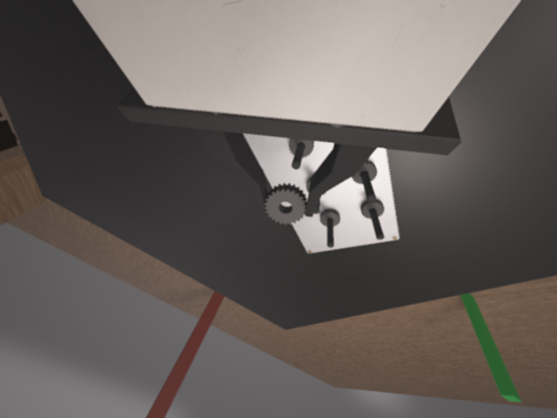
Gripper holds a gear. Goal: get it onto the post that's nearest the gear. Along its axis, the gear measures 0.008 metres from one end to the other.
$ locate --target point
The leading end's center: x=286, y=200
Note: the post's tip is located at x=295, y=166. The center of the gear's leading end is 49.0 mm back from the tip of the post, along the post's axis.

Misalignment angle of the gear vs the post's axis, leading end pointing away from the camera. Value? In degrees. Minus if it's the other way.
+5
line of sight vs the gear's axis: 32°
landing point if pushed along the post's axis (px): x=295, y=166
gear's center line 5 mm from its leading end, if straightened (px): x=285, y=205
